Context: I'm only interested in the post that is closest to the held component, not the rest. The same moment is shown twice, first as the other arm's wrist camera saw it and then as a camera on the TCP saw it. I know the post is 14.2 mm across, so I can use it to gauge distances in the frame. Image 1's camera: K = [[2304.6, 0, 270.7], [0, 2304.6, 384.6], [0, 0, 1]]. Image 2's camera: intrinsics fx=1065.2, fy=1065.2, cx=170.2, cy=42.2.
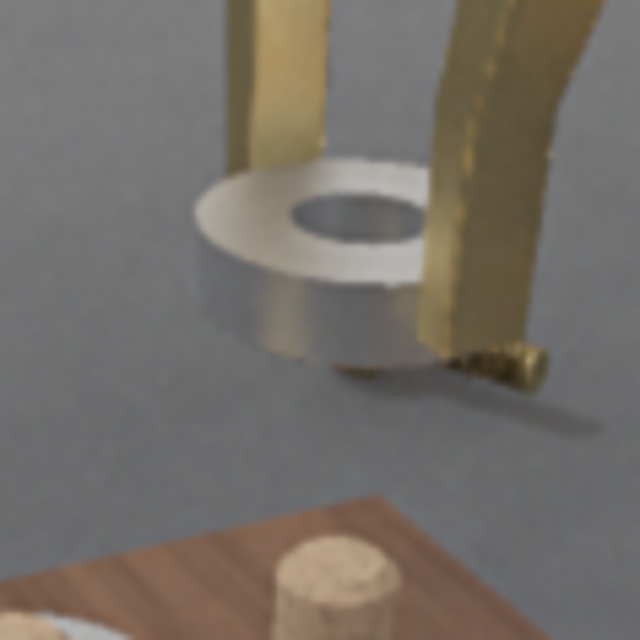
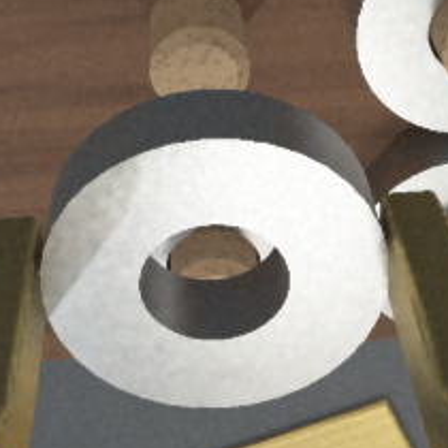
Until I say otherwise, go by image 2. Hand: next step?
It's lined up and straight, so guide it straight on.
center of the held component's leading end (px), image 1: [357, 299]
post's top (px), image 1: [339, 559]
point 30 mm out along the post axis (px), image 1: [353, 324]
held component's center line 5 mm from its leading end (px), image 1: [360, 257]
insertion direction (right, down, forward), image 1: [-0.04, 0.90, 0.43]
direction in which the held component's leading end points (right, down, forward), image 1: [-0.04, 0.90, 0.43]
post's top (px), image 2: [200, 77]
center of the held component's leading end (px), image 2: [210, 225]
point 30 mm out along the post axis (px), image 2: [209, 211]
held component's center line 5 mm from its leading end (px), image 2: [212, 255]
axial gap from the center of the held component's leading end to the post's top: 33 mm
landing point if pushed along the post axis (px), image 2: [200, 74]
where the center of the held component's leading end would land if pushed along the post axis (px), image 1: [341, 559]
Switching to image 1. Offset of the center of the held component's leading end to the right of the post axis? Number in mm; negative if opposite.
0
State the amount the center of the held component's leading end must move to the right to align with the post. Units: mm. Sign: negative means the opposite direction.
0
